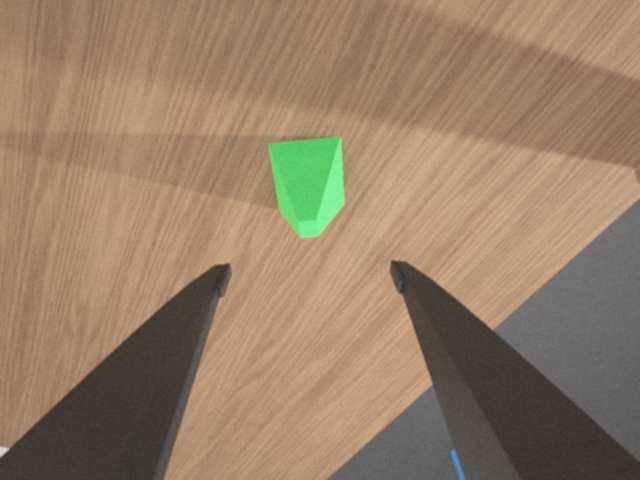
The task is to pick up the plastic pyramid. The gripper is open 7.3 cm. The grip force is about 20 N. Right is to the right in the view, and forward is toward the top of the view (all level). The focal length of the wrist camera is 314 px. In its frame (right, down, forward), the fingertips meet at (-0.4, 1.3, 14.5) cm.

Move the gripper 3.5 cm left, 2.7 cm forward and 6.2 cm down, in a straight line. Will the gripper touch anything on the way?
No

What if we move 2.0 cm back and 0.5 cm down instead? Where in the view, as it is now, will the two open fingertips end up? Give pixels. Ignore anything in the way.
(239, 296) and (383, 293)

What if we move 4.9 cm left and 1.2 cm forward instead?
(113, 247) and (281, 245)

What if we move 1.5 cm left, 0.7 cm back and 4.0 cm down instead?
(221, 239) and (346, 238)

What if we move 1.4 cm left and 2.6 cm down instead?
(214, 241) and (352, 238)
